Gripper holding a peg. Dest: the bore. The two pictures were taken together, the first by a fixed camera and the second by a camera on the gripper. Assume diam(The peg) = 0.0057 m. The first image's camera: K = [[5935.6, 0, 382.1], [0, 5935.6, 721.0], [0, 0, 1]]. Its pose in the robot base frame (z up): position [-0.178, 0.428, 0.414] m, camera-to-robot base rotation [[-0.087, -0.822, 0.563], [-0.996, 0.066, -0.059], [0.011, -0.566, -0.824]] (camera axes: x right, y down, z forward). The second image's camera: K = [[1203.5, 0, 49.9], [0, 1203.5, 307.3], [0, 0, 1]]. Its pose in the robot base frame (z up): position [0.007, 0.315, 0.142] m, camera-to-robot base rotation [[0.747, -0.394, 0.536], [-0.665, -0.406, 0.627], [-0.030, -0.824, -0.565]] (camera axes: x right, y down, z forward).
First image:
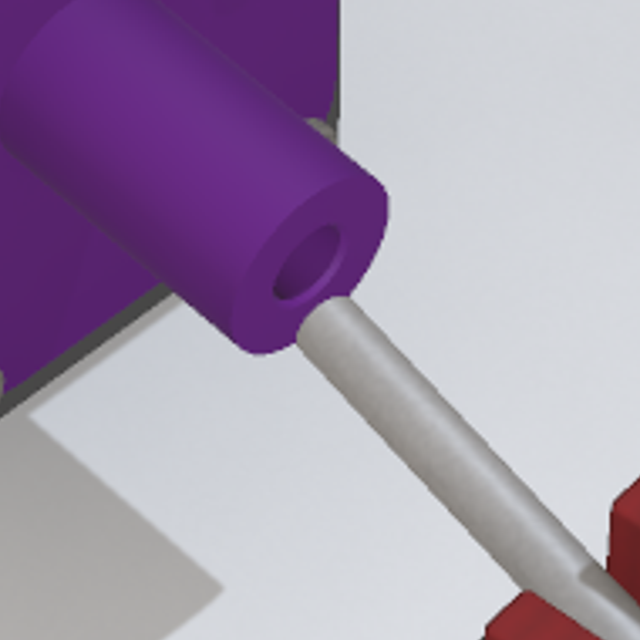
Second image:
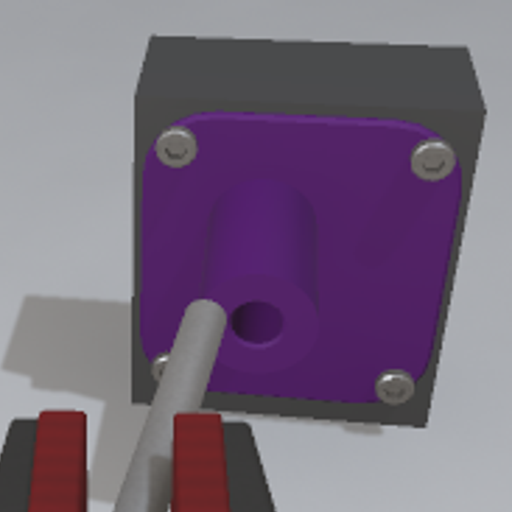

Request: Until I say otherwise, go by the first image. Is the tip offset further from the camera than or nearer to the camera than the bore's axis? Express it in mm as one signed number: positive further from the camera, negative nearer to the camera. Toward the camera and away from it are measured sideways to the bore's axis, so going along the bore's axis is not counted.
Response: -9.6
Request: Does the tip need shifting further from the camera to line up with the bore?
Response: Yes
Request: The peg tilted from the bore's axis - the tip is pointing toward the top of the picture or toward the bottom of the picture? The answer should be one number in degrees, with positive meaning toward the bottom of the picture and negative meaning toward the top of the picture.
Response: -6
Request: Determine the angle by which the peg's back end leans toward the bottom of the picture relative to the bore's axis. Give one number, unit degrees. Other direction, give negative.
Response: +6
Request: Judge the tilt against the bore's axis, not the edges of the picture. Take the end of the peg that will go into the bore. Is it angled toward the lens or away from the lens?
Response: Away from the lens
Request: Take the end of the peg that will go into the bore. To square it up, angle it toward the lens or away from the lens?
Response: Toward the lens
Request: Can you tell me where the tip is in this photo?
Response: [325, 324]
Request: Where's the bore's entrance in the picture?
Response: [310, 266]
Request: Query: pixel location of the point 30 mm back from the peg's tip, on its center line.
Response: [558, 574]
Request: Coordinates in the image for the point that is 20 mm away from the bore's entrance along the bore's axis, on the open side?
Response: [484, 410]
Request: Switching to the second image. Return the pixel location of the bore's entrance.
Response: [256, 325]
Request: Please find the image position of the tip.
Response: [205, 317]
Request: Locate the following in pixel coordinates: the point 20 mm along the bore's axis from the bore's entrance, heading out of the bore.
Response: [252, 412]
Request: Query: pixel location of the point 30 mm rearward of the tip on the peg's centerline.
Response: [157, 460]
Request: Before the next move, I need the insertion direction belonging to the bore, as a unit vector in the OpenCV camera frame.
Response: [0.17, -0.56, 0.81]
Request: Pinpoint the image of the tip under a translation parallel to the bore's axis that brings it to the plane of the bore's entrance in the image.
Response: [209, 280]
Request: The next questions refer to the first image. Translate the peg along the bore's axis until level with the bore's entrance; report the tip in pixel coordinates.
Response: [245, 257]
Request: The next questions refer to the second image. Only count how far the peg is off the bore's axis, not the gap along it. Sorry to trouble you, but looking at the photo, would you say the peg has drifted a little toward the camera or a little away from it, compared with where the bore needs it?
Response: toward
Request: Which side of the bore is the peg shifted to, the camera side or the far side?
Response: The camera side, 7.0 mm.
